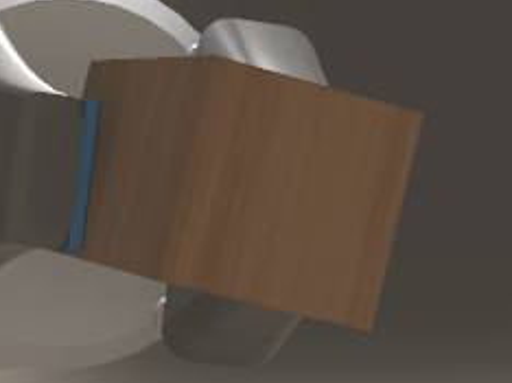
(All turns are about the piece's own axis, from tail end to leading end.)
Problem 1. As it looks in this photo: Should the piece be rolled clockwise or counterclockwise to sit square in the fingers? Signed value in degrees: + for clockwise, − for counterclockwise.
-7

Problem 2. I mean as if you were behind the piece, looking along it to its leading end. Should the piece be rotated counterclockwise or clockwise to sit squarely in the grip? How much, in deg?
7 degrees clockwise

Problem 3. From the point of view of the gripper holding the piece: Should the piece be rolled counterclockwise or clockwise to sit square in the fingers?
clockwise
